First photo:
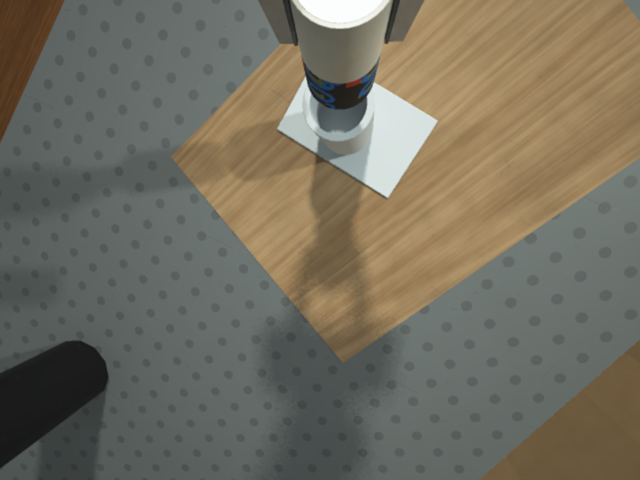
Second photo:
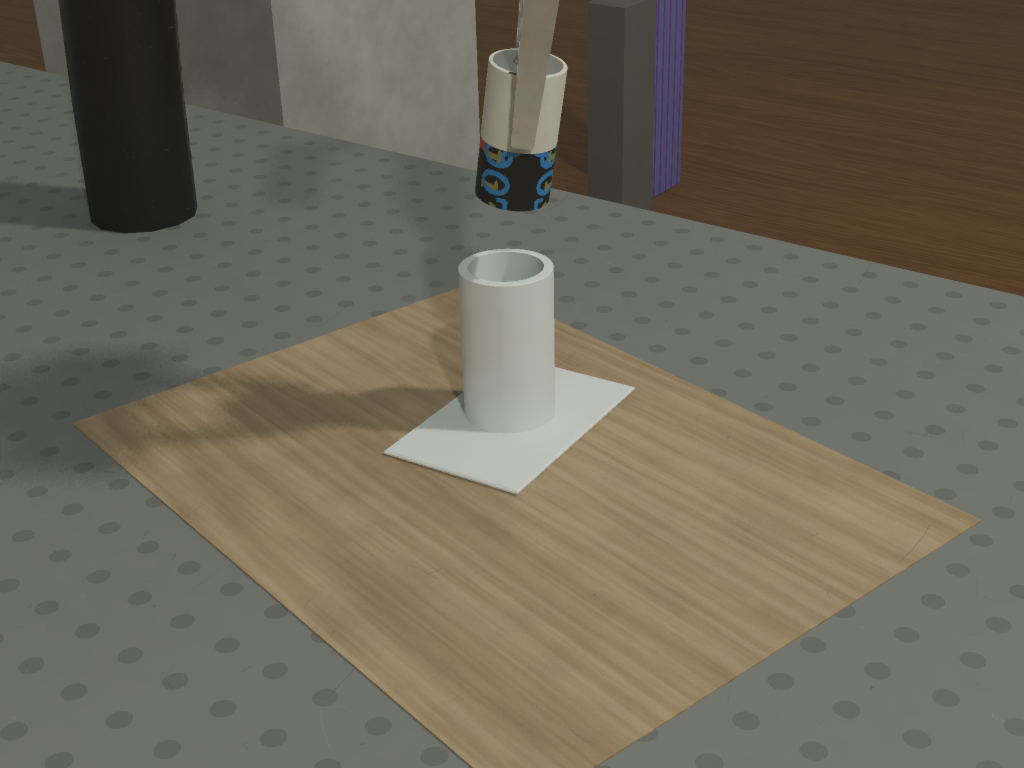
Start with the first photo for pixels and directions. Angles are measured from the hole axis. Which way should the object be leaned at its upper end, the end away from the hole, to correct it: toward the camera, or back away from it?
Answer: Toward the camera
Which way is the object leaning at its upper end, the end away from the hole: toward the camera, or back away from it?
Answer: Back away from it
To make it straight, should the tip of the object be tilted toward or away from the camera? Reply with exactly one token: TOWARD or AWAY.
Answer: AWAY
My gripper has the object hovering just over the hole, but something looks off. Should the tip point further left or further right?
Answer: Further right.
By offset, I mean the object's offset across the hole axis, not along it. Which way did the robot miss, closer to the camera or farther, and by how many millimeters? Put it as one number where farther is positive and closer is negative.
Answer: +2.1 mm
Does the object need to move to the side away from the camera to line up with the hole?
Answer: No
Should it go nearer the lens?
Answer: Yes
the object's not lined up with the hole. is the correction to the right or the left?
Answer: to the left
